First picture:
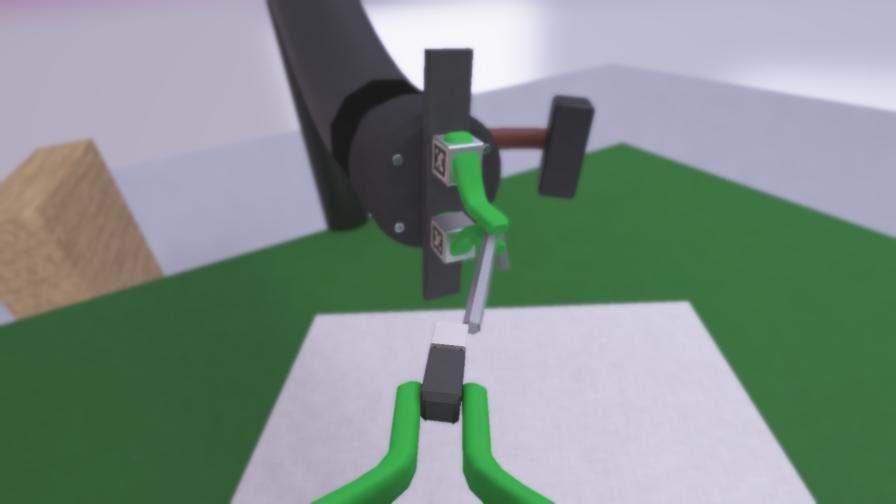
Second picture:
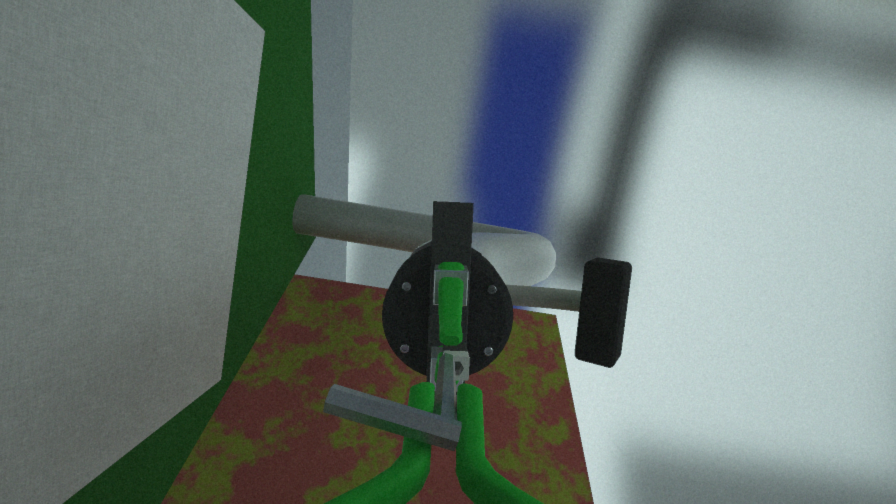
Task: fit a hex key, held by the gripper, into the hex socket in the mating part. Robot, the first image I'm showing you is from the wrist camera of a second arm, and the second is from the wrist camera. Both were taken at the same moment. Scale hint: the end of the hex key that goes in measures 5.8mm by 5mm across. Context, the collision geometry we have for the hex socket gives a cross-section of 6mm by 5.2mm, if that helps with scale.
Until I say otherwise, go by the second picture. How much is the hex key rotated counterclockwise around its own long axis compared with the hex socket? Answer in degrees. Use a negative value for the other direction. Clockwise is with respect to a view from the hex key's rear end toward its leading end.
-14
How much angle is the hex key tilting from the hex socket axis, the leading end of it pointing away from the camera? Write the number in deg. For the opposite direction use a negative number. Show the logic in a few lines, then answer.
Leading end at [447, 360]
50 mm back along its center line: [445, 402]
If it were straight, that would be at [451, 418]
The difference has a component of 15.9 px towards the camera
At about 4.03 px/mm, that's 15.9 / 4.03 = 3.9 mm
Its rear end leans asin(3.9 / 50) = 4° that way, so its leading end points away from the camera
=> 4
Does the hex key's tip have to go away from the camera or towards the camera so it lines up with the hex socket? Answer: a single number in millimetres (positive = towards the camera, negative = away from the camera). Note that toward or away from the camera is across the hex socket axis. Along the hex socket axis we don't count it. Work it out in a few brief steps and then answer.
The second picture: leading end at [447, 360], hex socket at [456, 368]
The first picture: leading end at [471, 328], hex socket at [450, 336]
Let g be the gap along the axis, d the offset away from the second picture's camera, and s the offset to the right in the second picture
s ≈ -3.0 mm
In the second picture it looks -3.1 mm out along the axis: 0.29 g + 0.96 d + 0.03 s = -3.1
In the first picture it looks 3.1 mm out along the axis: 0.7 g + 0.04 d + 0.71 s = 3.1
Solving: g = 7.8 mm, d = -5.5 mm
=> -5.5
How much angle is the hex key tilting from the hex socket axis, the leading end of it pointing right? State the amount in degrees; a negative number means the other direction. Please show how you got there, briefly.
Leading end at [447, 360]
50 mm back along its center line: [445, 402]
If it were straight, that would be at [451, 418]
The difference has a component of 4.1 px left
At about 4.07 px/mm, that's 4.1 / 4.07 = 1.0 mm
Its rear end leans asin(1.0 / 50) = 1° that way, so its leading end points right
=> 1
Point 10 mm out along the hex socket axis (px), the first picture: [454, 312]
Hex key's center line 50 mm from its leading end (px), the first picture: [489, 242]
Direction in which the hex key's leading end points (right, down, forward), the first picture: [-0.18, 0.49, -0.85]
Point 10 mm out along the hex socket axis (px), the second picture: [457, 376]
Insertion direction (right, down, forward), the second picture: [-0.03, -0.02, 1.00]
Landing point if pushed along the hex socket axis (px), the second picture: [446, 354]
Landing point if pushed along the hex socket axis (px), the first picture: [469, 348]
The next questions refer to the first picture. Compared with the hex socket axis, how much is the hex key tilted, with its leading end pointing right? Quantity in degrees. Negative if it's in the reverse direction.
-4
